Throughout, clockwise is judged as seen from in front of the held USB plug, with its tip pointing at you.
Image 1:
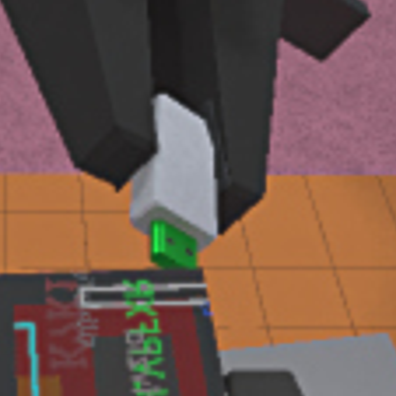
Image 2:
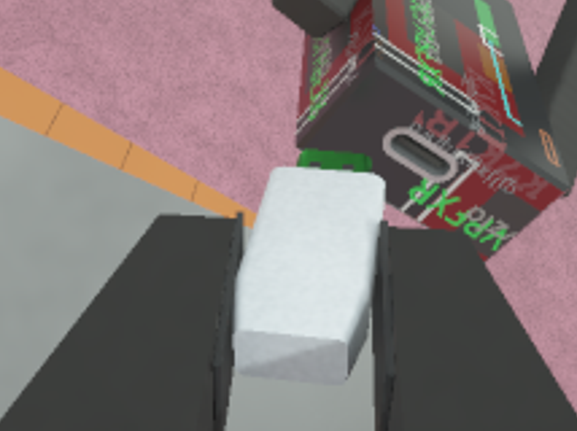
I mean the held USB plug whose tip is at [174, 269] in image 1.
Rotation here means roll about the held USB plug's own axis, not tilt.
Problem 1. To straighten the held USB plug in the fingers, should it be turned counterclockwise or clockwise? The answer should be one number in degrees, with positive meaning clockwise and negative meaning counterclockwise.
-2
